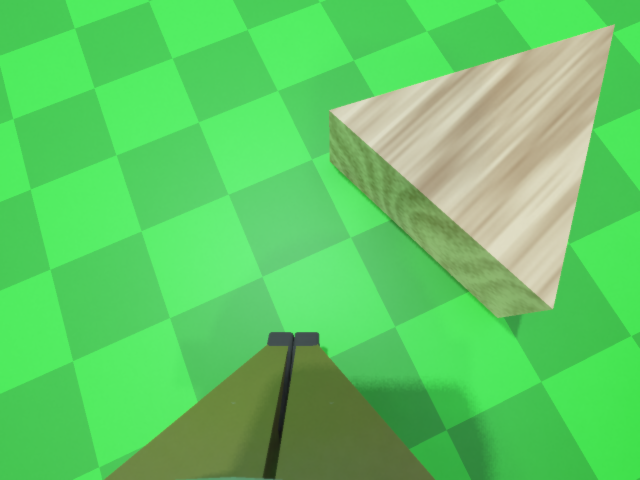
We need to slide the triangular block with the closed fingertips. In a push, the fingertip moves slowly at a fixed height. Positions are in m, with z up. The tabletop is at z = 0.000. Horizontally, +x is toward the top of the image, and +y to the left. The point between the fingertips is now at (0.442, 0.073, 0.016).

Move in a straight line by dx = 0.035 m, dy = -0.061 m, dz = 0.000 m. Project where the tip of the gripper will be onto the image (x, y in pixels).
(501, 219)

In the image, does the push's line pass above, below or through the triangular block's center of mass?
Below it

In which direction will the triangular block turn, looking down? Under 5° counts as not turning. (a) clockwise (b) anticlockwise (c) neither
b

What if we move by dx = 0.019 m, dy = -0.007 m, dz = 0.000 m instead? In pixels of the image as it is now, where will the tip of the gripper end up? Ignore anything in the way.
(320, 273)

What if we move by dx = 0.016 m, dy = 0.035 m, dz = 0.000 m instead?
(176, 282)

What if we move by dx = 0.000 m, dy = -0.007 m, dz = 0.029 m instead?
(317, 339)

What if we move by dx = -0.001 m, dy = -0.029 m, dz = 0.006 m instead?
(403, 343)

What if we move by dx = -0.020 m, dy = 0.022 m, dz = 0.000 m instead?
(210, 417)
